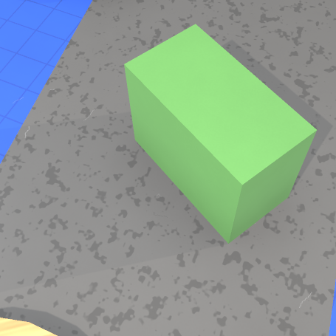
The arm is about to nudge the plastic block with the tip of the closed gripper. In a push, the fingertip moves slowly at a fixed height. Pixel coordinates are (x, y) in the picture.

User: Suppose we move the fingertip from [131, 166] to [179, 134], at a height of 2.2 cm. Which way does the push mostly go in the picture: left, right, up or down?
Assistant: right

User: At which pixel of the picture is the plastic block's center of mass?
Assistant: [212, 135]

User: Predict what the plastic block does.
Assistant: It slides, and turns clockwise by about 25° (seen from above).
